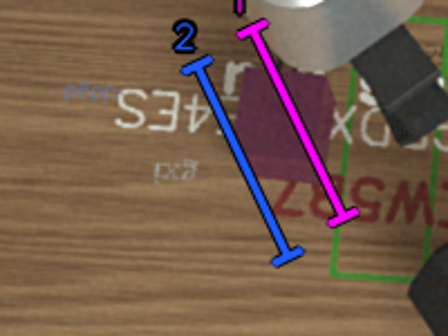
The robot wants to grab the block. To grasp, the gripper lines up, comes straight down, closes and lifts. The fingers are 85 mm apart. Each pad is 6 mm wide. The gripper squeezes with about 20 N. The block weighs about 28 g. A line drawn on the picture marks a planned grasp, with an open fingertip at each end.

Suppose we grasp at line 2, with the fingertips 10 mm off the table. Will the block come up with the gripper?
No.
